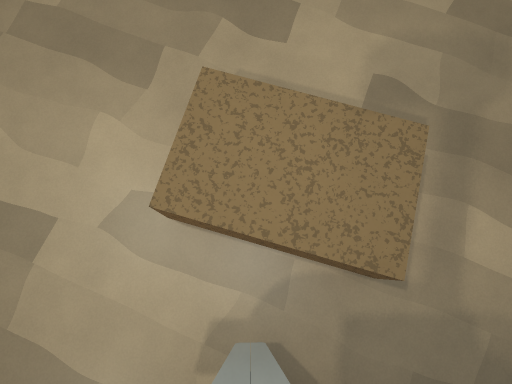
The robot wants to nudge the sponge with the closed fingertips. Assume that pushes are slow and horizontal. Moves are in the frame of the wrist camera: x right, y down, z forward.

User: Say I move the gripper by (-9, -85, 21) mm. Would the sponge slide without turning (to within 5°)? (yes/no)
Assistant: no
